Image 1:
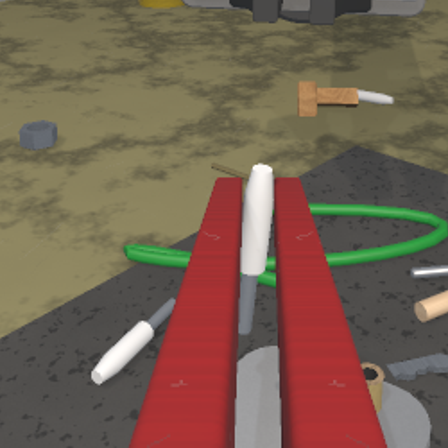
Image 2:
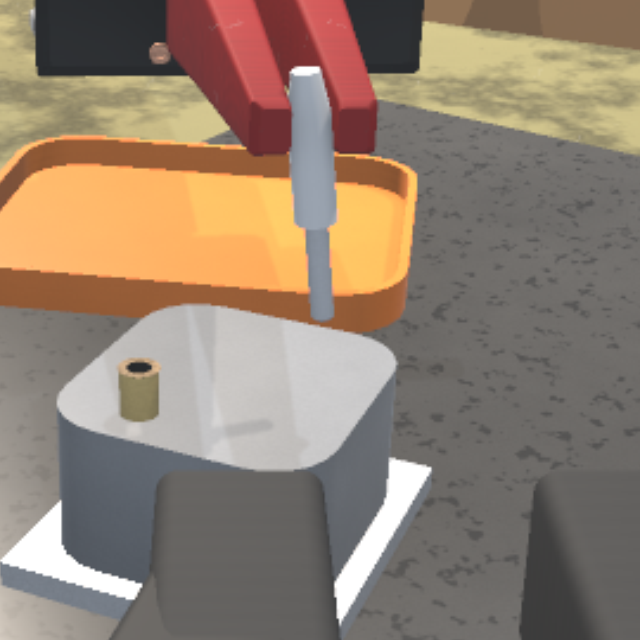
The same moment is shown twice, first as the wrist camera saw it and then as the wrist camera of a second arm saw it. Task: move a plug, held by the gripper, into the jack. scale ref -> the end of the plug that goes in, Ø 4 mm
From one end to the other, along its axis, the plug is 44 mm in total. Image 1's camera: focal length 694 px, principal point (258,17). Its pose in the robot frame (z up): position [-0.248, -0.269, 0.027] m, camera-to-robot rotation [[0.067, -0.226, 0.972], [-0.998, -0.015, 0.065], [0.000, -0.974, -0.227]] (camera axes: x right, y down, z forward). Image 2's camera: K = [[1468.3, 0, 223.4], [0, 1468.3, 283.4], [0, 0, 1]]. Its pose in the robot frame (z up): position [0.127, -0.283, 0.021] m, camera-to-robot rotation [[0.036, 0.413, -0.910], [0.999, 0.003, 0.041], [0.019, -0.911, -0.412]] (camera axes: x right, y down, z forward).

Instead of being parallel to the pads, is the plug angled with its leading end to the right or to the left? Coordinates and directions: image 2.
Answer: right

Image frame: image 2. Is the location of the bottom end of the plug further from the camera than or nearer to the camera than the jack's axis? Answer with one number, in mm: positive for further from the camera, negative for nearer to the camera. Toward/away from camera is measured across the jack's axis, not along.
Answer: 0.7

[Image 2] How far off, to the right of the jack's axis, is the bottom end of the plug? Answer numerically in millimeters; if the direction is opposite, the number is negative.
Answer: 31.3

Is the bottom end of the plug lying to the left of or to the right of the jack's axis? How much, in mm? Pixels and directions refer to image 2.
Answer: 31.3 mm right

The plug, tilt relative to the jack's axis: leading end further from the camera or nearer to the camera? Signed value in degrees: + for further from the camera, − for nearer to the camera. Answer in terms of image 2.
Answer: 1

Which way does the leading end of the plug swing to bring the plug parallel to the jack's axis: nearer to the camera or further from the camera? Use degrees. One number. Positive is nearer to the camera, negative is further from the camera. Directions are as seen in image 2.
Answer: 1

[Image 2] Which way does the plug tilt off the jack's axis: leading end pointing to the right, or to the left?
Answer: right
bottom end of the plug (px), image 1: (242,331)
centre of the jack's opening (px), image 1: (368,374)
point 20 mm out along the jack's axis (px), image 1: (371,302)
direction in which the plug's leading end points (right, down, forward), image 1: [-0.11, 0.97, 0.22]
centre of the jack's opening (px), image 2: (139,367)
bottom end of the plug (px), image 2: (322,318)
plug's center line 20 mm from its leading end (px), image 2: (315,209)
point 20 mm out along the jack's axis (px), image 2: (138,261)
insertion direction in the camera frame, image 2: [-0.02, 0.91, 0.41]
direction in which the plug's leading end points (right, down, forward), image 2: [0.09, 0.90, 0.42]
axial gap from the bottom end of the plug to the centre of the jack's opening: 10.0 mm
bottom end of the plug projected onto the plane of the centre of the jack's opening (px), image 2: (320,370)
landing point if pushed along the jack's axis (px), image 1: (243,365)
